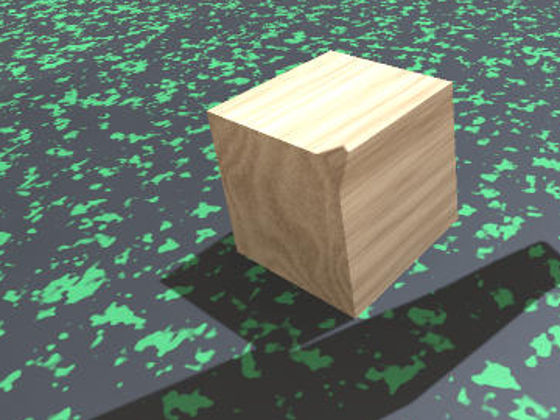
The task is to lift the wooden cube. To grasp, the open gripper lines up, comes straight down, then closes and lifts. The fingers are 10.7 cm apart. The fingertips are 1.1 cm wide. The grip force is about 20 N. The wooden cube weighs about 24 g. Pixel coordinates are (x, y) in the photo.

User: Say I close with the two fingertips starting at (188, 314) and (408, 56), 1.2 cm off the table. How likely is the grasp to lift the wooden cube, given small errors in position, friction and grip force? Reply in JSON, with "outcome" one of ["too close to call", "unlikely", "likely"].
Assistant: {"outcome": "too close to call"}
